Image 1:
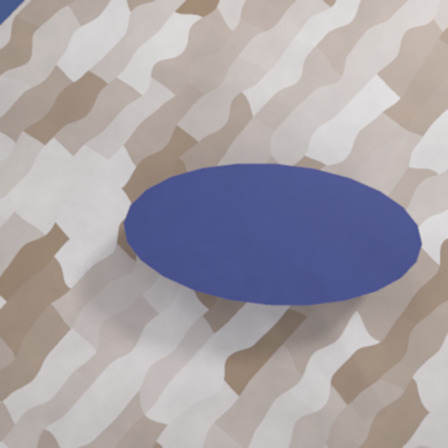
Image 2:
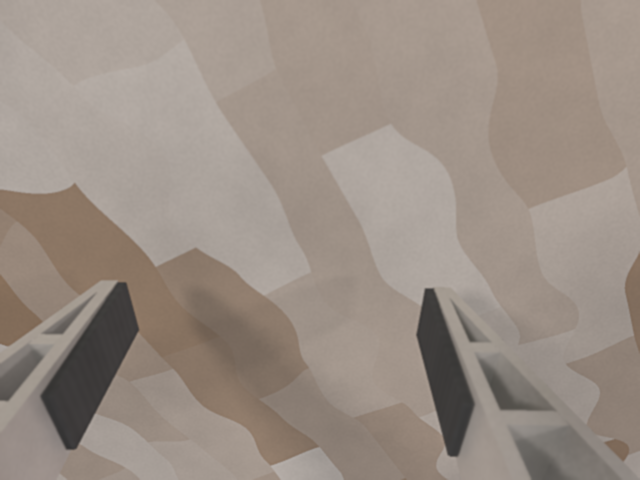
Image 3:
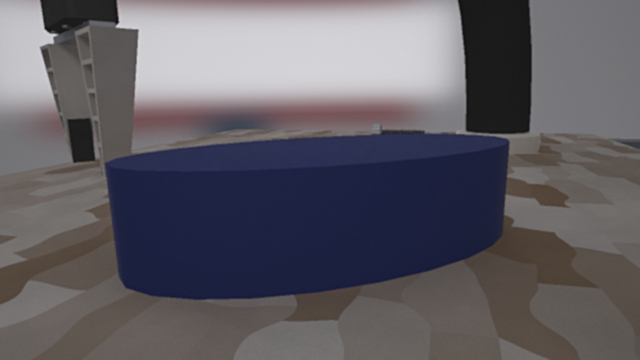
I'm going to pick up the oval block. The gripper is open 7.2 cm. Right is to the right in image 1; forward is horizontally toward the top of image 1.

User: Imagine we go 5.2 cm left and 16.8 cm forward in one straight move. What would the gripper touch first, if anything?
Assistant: The oval block
